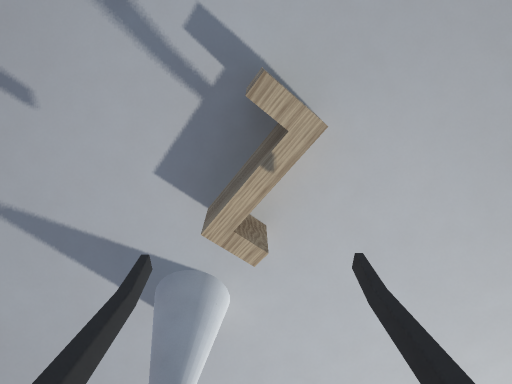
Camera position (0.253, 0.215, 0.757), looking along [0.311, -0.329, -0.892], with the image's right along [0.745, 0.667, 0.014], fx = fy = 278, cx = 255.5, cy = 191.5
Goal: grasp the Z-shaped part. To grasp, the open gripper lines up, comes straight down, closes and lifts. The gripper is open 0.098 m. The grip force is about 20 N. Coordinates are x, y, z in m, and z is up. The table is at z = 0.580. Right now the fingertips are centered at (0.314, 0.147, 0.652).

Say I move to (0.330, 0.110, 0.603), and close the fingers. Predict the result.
It slips out as the fingers close.
